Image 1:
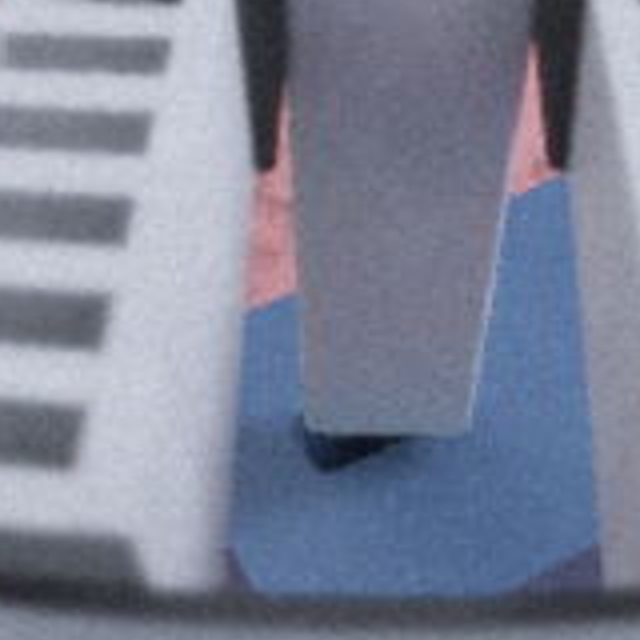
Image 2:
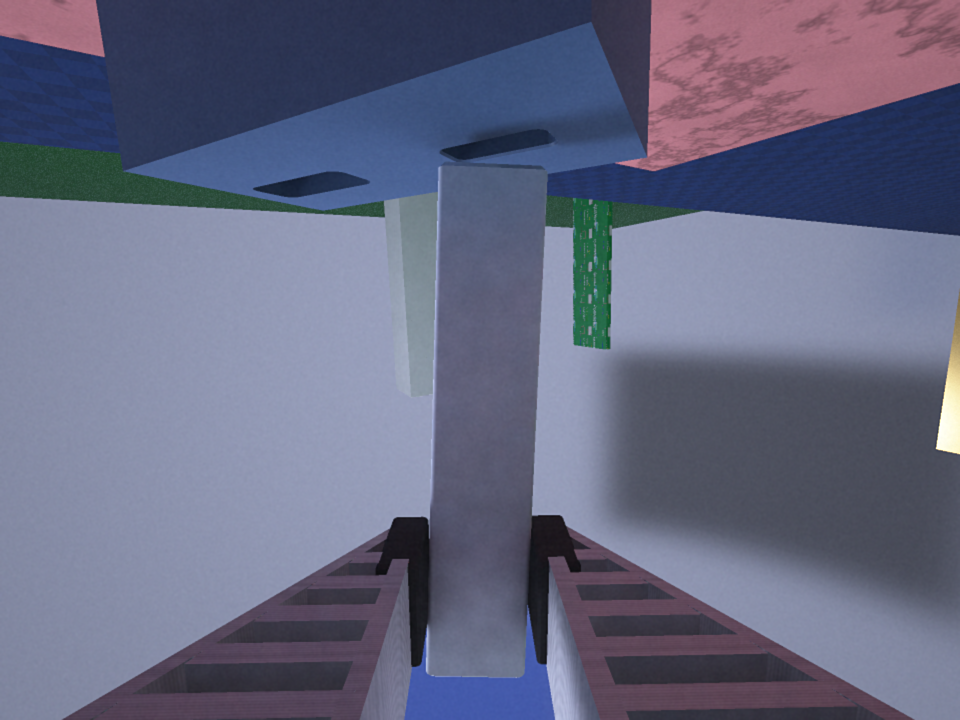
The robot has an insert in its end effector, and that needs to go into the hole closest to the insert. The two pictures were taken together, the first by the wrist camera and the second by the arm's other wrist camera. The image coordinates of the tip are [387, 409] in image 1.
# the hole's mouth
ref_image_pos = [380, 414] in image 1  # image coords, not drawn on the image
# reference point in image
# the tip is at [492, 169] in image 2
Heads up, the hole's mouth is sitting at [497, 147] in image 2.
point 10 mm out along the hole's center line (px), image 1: [375, 369]
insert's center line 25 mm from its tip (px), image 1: [393, 298]
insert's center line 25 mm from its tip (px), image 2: [487, 320]
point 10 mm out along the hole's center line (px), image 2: [498, 209]
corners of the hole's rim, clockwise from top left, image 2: [437, 151], [542, 128], [558, 144], [461, 163]
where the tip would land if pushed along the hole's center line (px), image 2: [492, 144]
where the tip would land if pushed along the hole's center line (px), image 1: [388, 426]
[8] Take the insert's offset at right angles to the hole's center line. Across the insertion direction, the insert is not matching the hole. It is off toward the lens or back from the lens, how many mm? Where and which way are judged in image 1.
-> Toward the lens, 1.7 mm.
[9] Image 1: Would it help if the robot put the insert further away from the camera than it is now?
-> Yes
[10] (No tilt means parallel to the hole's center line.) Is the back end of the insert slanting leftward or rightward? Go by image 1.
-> It slants rightward.
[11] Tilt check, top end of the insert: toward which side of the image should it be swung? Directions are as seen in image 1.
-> Left
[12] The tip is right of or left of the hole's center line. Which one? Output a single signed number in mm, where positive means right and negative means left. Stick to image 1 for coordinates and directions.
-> 0.8
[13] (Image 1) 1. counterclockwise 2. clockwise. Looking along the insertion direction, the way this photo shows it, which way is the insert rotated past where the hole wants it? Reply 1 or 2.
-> 2
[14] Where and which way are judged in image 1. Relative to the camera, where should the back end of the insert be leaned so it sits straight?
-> Away from the camera
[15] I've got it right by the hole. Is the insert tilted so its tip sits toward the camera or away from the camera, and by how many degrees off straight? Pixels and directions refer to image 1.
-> Tip away from the camera, 4.6°
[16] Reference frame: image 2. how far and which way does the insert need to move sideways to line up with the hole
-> 0.8 mm right
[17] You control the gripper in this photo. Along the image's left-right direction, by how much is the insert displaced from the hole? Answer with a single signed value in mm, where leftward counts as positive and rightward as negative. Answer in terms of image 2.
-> +0.8 mm
